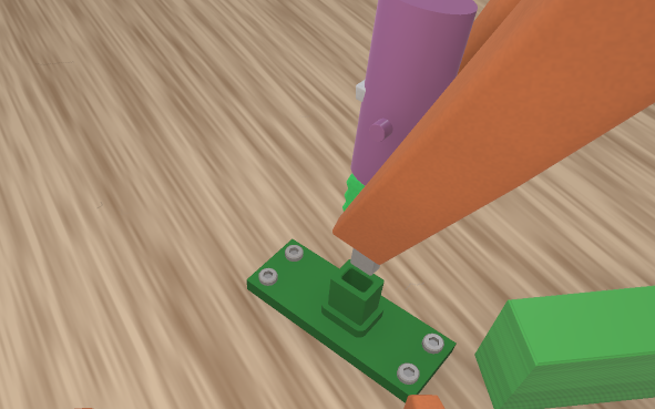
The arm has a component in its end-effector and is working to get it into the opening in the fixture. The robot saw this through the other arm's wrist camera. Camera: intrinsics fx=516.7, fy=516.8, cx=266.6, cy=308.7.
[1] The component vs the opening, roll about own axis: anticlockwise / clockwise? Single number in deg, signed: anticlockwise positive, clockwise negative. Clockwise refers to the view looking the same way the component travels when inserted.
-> -1

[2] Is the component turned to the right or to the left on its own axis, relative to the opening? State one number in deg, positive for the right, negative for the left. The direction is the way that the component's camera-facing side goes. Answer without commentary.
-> -1

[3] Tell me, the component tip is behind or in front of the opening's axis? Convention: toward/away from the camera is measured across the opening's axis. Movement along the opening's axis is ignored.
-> In front

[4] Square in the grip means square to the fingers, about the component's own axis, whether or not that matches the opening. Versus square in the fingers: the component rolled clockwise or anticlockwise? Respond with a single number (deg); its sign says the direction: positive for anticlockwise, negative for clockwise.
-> -18

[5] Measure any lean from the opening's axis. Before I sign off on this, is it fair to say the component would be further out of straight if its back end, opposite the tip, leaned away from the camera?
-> Yes

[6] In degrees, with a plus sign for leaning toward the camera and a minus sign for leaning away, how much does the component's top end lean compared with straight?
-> -4°

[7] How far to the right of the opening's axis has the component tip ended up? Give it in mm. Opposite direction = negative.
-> 1

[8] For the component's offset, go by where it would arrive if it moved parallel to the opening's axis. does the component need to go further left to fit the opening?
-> yes

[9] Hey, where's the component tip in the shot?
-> (364, 265)

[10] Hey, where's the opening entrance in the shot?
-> (357, 279)

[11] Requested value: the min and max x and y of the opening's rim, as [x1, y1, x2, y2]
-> [340, 266, 374, 292]

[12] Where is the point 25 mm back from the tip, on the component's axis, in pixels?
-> (380, 199)

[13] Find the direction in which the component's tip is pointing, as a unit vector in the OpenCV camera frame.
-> [0.00, 0.60, 0.80]

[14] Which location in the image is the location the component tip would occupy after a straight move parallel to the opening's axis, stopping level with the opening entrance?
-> (361, 282)

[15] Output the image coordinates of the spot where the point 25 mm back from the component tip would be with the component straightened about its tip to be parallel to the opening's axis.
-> (376, 203)

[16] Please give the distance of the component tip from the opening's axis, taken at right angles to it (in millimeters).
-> 2 mm

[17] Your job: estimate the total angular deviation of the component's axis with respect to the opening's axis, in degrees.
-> 4°
